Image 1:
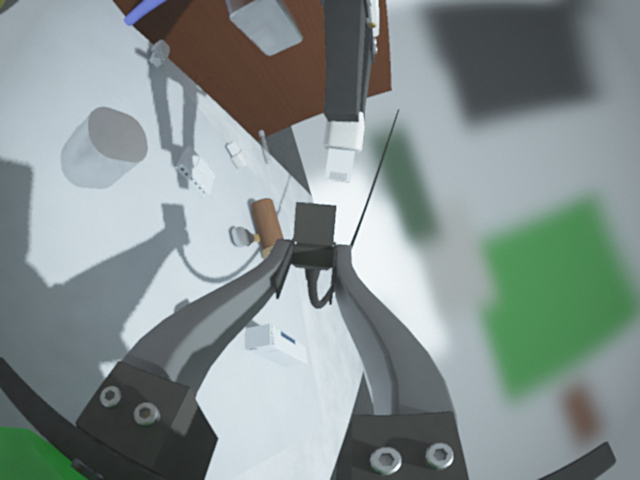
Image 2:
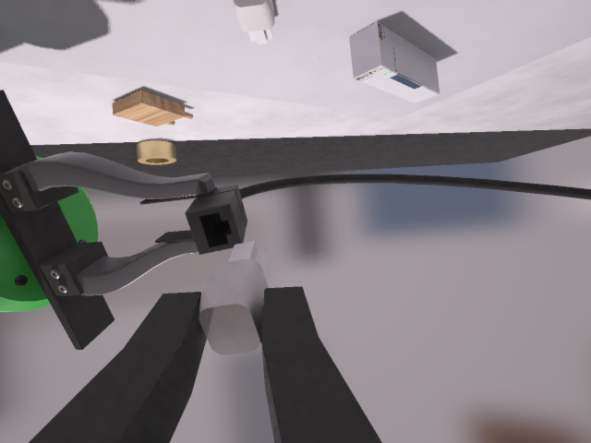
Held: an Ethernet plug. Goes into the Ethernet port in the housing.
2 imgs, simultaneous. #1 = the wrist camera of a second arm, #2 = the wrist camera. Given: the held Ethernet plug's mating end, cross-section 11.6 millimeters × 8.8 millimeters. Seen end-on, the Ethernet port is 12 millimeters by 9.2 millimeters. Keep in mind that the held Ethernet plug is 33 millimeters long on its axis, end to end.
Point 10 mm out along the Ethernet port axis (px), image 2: x=208, y=242
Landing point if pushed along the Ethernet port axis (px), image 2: x=252, y=242
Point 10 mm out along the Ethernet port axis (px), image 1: x=319, y=180

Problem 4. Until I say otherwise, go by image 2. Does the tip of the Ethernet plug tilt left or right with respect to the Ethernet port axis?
Right

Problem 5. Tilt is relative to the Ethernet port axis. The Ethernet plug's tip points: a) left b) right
b
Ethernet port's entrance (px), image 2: x=214, y=230
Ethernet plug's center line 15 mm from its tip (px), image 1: x=341, y=149
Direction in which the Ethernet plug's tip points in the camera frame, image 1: [-0.13, 0.97, 0.20]
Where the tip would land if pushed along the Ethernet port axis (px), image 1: x=335, y=205

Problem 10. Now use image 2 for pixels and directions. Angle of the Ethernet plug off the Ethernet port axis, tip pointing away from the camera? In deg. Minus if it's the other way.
-5

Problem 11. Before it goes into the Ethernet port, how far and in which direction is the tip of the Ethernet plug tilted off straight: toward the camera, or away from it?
5° toward the camera
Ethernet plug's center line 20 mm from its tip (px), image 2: x=239, y=296
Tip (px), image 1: x=337, y=181

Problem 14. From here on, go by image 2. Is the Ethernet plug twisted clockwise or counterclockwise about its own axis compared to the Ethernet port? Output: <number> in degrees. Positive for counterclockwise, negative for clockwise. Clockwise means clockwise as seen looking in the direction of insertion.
+1
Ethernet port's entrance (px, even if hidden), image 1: x=317, y=203
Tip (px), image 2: x=249, y=257
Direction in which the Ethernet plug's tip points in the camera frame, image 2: [0.03, -0.43, 0.90]

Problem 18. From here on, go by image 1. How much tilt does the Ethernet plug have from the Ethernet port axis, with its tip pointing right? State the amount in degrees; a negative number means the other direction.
-3

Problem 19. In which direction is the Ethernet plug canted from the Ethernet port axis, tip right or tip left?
Left
